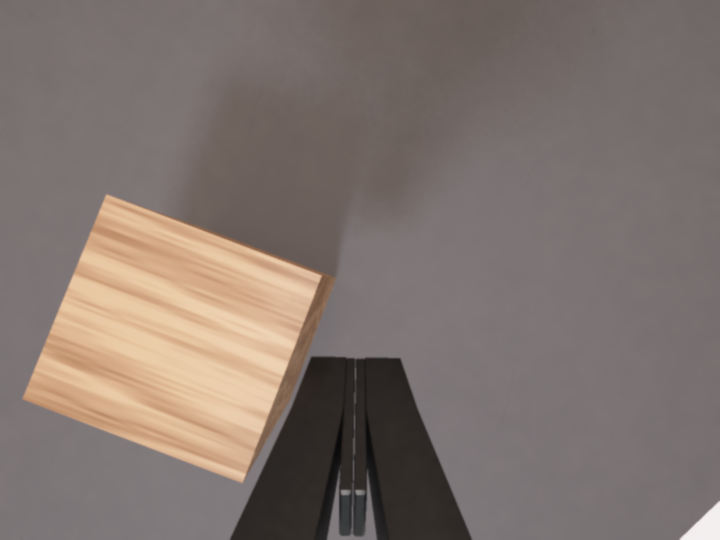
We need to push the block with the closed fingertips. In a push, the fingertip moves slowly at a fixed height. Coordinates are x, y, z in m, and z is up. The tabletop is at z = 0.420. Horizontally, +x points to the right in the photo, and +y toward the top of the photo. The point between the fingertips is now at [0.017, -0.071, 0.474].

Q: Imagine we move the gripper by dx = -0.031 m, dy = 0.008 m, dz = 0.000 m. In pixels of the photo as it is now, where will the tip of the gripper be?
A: [243, 347]

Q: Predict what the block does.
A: It slides along with almost no turn.

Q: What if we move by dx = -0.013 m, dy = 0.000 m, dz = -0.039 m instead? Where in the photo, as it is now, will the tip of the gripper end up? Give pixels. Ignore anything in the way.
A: [321, 348]

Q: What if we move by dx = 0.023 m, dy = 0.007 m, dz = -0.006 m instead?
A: [435, 344]

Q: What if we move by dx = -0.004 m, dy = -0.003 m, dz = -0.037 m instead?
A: [346, 357]
